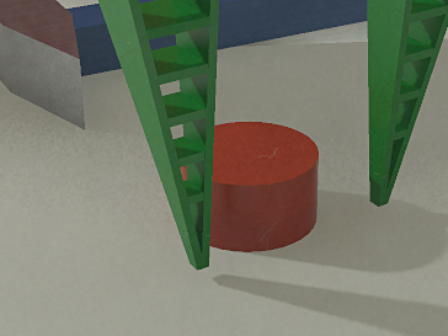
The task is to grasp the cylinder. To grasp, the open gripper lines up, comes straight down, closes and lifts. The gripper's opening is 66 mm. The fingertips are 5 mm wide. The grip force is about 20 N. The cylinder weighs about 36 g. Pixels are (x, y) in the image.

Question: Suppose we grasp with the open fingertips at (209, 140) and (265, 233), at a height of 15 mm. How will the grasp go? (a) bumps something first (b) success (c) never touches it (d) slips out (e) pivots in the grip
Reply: b
